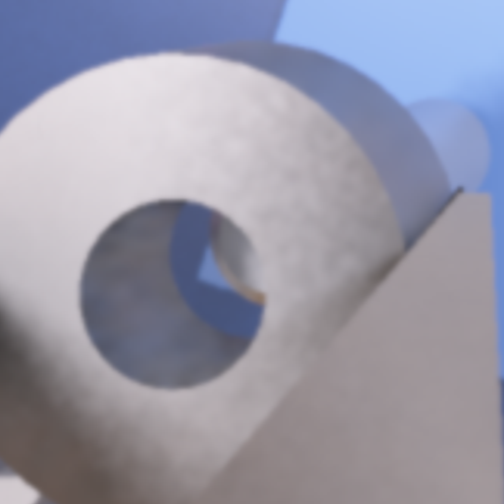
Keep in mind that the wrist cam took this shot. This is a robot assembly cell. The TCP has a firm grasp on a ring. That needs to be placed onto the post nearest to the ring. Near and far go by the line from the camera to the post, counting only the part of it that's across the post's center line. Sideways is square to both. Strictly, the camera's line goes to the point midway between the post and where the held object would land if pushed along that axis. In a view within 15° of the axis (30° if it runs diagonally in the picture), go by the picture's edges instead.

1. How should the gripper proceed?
It's lined up and straight, so slide it straight on.
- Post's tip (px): x=274, y=236
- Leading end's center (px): x=252, y=252
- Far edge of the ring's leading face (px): x=66, y=349
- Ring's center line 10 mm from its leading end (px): x=201, y=278
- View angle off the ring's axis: 27.5°
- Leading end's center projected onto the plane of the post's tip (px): x=276, y=240
